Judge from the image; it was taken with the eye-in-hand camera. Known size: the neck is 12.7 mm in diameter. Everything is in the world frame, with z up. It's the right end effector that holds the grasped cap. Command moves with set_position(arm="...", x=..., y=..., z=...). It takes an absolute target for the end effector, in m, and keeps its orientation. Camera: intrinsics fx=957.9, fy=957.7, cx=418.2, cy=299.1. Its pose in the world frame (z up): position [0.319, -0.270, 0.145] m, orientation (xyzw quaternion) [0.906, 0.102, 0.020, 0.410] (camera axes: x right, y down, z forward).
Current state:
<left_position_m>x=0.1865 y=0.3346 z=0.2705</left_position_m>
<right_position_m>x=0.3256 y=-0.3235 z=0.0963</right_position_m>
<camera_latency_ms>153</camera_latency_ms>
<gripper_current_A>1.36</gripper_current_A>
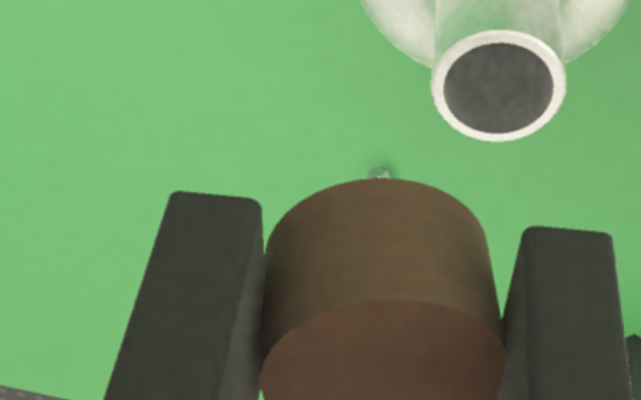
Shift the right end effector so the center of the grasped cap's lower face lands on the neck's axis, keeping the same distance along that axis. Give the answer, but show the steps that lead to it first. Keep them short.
Now at x=0.3256 y=-0.3235 z=0.0963
Move by x=0.0095 y=0.0030 z=0.0000
x: 0.3256 + 0.0095 = 0.3351
y: -0.3235 + 0.0030 = -0.3205
z: 0.0963 + 0.0000 = 0.0963
Final answer: set_position(arm="right", x=0.3351, y=-0.3205, z=0.0963)
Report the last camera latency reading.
153 ms
